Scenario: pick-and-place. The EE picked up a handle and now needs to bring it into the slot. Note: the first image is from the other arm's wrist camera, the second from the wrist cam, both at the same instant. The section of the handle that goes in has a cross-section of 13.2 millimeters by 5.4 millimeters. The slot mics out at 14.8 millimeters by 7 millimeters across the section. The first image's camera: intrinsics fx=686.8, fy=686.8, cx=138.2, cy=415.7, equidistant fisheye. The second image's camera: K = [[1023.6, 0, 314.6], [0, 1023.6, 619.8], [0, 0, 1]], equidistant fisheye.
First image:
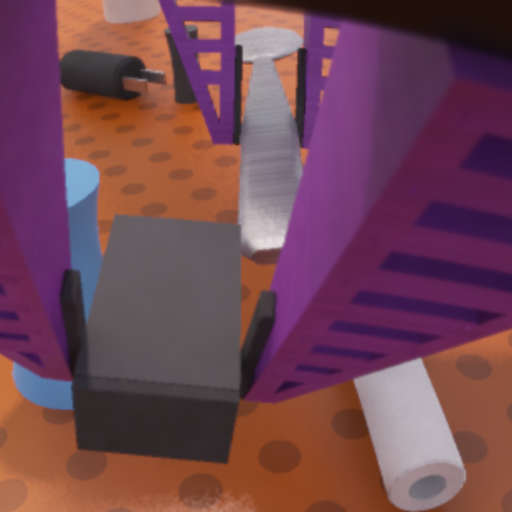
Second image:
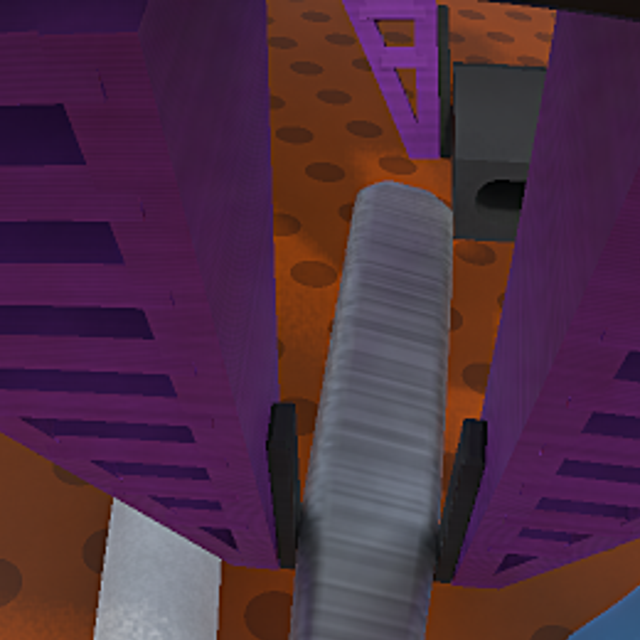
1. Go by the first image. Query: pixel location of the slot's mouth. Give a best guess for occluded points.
(176, 250)
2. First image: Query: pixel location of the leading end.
(276, 255)
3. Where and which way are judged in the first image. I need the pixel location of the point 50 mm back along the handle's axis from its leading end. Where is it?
(269, 139)
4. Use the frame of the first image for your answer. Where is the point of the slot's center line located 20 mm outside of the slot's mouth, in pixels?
(183, 189)
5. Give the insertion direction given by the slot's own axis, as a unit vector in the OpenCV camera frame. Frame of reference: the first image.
[-0.11, 0.76, -0.64]
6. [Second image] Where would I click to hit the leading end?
(406, 195)
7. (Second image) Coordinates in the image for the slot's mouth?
(529, 204)
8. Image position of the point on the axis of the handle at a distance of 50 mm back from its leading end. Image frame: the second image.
(377, 461)
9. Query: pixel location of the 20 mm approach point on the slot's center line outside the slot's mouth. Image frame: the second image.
(540, 282)
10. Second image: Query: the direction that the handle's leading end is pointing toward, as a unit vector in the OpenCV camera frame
[0.12, -0.82, 0.56]
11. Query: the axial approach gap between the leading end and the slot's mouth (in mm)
0.3 mm
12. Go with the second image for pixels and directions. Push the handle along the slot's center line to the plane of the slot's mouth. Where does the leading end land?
(406, 194)
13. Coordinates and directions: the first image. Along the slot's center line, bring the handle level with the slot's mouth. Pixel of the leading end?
(276, 256)
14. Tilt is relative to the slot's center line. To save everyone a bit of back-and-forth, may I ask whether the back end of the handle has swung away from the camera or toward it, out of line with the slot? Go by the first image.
Away
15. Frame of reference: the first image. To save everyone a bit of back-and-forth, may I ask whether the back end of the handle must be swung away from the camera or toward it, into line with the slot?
Toward
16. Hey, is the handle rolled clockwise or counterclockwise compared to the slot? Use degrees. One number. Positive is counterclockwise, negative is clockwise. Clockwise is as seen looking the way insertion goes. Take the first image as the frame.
-15
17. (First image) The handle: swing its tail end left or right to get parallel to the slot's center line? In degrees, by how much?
Left, 1 degree
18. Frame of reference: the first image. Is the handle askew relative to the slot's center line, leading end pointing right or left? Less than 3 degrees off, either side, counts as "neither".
neither
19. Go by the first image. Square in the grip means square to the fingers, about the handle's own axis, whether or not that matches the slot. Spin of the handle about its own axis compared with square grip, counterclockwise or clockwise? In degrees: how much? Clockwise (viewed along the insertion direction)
Clockwise, 12 degrees
